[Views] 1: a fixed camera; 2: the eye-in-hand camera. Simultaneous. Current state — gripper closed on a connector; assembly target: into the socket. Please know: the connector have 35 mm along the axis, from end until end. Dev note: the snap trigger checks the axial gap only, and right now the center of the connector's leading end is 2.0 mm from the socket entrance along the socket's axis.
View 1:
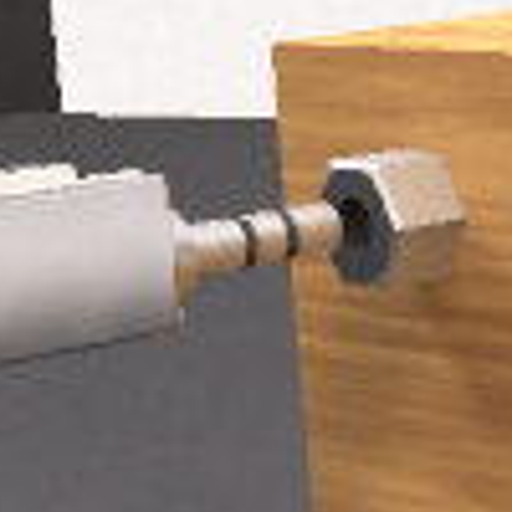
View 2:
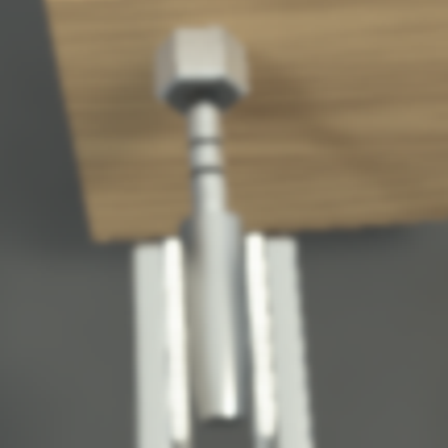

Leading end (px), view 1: (331, 226)
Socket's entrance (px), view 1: (354, 225)
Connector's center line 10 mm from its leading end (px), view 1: (215, 246)
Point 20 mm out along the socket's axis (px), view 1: (118, 267)
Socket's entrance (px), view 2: (202, 96)
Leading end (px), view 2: (203, 110)
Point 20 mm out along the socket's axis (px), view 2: (212, 262)
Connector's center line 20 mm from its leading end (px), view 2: (214, 279)
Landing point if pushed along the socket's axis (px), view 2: (202, 95)
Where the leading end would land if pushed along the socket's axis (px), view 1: (354, 222)
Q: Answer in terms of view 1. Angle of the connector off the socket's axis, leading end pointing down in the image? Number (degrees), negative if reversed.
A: 0
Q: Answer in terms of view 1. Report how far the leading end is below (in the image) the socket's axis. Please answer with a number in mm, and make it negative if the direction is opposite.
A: -0.2
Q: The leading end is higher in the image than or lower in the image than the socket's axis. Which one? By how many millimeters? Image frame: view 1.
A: 0.2 mm higher
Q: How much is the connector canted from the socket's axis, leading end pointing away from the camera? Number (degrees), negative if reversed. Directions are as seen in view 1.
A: 0
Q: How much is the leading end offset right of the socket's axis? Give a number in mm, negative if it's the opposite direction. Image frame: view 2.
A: 0.0
